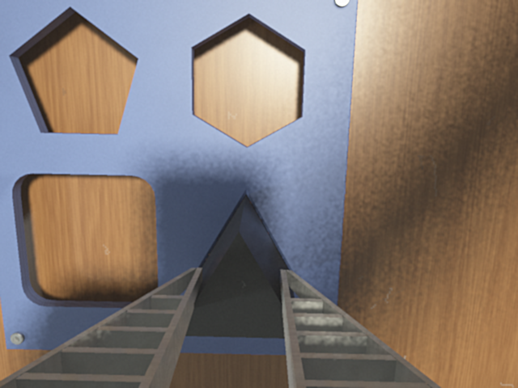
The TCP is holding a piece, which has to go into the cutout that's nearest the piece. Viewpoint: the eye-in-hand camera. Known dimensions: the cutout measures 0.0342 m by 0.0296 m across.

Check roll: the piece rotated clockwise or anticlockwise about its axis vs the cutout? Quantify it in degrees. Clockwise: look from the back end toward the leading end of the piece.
0°
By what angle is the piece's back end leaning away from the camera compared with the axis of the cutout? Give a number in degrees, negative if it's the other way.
1
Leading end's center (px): (245,247)
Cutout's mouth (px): (245,246)
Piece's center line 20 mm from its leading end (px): (242,269)
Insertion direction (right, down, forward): [0.00, -0.20, 0.98]
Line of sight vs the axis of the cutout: 20°
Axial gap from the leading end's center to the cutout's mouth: 0.4 mm
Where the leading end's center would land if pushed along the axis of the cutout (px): (245,246)
